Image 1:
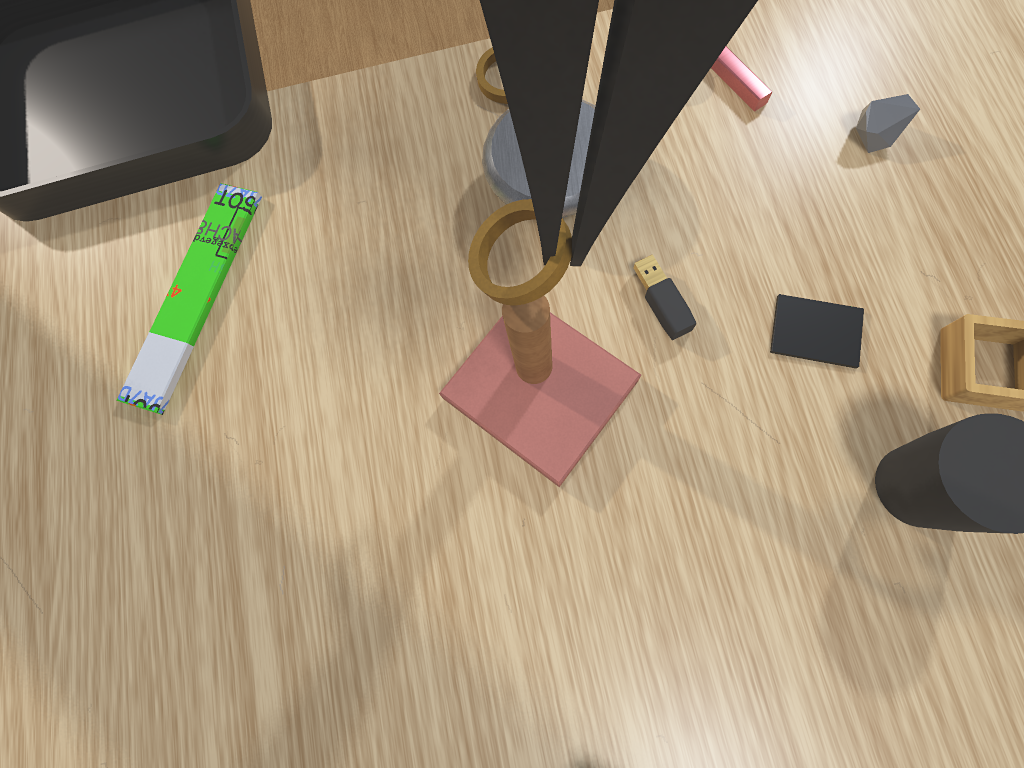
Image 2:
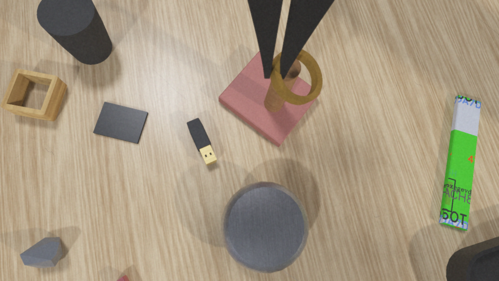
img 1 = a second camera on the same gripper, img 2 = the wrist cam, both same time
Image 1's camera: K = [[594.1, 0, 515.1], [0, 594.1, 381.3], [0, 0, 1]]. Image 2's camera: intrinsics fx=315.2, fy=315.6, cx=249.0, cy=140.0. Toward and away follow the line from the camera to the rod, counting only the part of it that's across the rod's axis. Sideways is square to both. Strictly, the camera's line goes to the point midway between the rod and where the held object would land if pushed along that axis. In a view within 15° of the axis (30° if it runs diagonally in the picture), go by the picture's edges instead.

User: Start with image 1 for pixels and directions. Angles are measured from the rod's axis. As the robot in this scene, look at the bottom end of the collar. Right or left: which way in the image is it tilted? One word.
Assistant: right
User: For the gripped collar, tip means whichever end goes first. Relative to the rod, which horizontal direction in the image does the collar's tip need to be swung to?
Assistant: Left
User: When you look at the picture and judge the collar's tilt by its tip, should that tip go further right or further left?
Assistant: The tip should go further left.
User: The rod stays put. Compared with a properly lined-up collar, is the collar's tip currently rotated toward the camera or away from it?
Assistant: The tip is rotated 5° toward the camera.
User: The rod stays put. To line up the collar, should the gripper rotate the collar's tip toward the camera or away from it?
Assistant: Rotate the tip 5° away from the camera.
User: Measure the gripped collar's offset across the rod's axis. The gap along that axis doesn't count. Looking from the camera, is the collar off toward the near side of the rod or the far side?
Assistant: Far side
